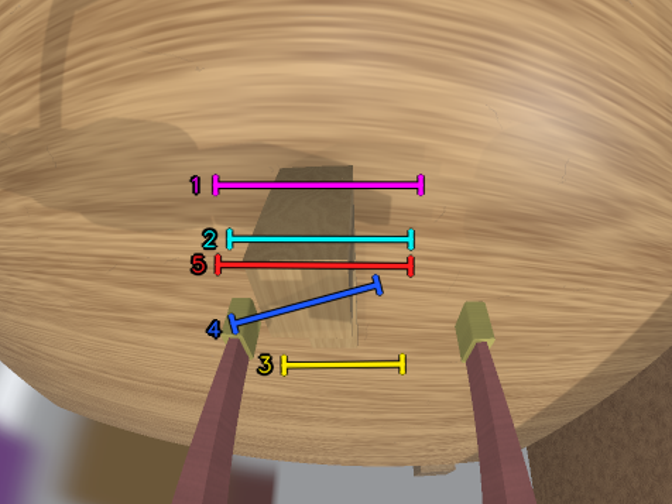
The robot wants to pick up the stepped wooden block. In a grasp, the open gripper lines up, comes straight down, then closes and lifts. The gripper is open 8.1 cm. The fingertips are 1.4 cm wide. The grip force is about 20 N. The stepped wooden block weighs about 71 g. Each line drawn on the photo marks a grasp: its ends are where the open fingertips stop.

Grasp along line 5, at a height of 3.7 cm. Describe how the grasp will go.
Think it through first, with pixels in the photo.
Open fingertips: (217, 264) and (410, 266)
Way in: clear.
The fingers overlap it by 2.3 cm from their tips.
Width at the pads: 3.2 cm
Once gripped, the pads press on it head-on.
Weight: about 71 g
Center of mass: (318, 267), 1.6 cm horizontally from the middle of where it's gripped
The pads can hold that.
Answer: It's held firmly, and lifts cleanly.
